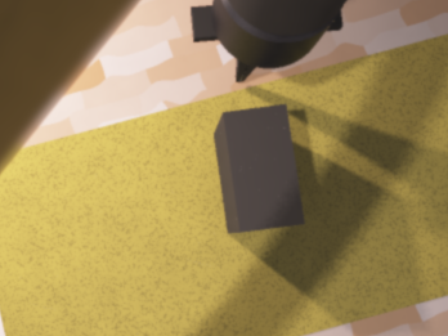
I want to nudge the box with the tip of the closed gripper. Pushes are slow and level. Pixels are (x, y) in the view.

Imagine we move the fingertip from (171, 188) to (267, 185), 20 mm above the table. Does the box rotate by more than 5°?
Yes
